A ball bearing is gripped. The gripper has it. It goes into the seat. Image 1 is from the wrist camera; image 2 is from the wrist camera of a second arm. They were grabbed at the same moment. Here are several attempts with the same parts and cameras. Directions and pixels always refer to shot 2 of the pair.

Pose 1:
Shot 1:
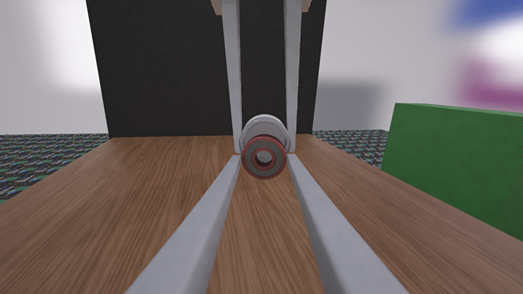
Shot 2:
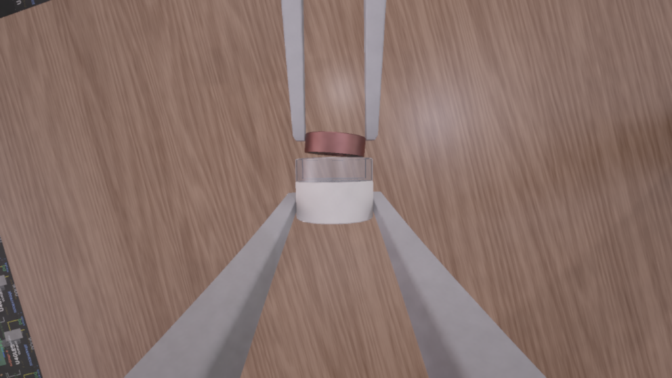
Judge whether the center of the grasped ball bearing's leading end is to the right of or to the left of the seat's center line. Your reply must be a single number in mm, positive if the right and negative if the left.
0.2
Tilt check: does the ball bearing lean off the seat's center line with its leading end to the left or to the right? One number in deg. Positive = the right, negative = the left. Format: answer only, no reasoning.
-4.9
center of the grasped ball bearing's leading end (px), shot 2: (334, 154)
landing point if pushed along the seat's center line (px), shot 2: (334, 159)
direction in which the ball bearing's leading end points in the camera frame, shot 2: [-0.07, 1.00, 0.07]
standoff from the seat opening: 2.1 mm

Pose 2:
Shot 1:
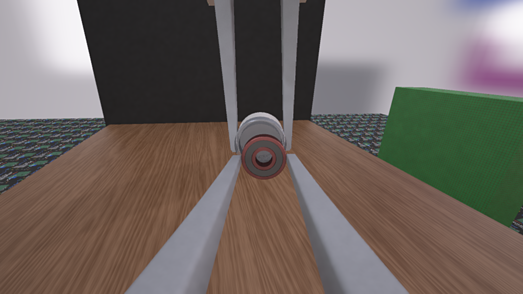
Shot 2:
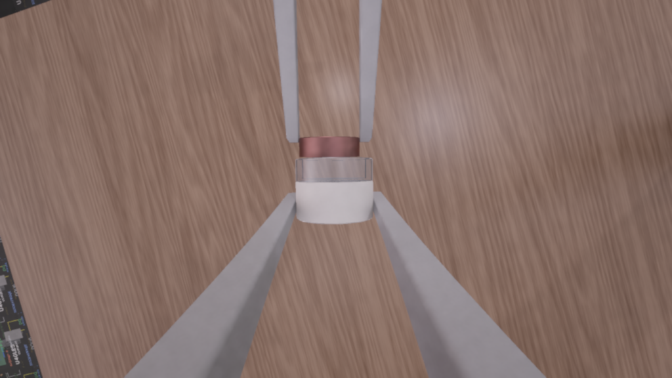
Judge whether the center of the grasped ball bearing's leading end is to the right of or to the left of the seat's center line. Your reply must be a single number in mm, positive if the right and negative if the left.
-1.9
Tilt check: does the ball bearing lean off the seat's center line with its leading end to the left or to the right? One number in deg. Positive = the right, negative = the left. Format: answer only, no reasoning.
-0.2
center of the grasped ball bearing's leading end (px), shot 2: (329, 156)
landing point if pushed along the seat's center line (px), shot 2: (329, 159)
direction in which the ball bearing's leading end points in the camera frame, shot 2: [0.01, 0.99, 0.14]
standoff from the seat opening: 1.3 mm

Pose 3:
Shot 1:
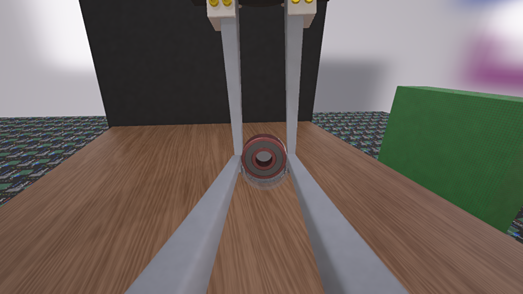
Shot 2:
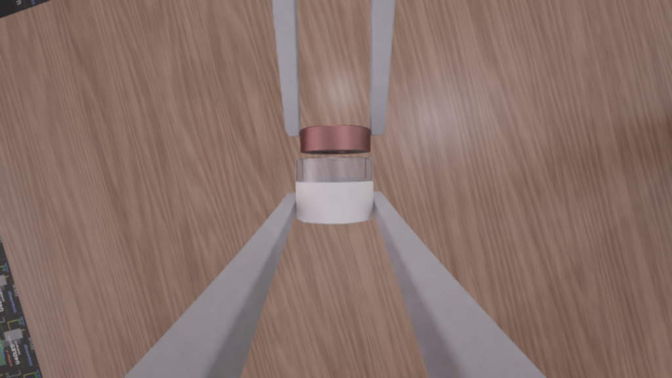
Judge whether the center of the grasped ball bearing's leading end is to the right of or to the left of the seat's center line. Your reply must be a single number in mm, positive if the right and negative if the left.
0.6
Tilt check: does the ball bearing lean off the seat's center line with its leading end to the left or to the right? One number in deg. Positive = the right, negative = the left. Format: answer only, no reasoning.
0.0
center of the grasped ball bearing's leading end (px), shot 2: (335, 152)
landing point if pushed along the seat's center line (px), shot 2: (335, 157)
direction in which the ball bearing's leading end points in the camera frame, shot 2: [0.01, 1.00, 0.07]
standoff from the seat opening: 2.0 mm

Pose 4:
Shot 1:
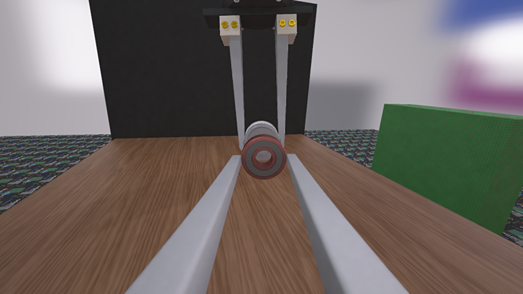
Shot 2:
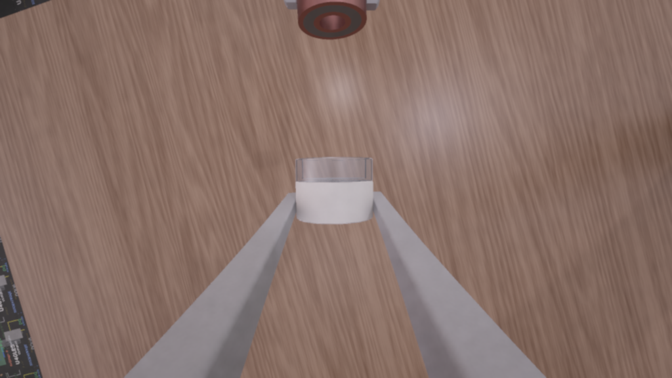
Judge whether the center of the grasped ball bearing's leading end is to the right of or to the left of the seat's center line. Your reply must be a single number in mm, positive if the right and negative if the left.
0.1
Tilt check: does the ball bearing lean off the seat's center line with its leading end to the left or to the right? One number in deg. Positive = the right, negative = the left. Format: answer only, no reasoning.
2.2
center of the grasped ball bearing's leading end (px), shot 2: (332, 22)
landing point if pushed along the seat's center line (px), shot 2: (334, 158)
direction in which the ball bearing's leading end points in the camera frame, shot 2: [0.05, 1.00, 0.07]
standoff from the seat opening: 50.9 mm
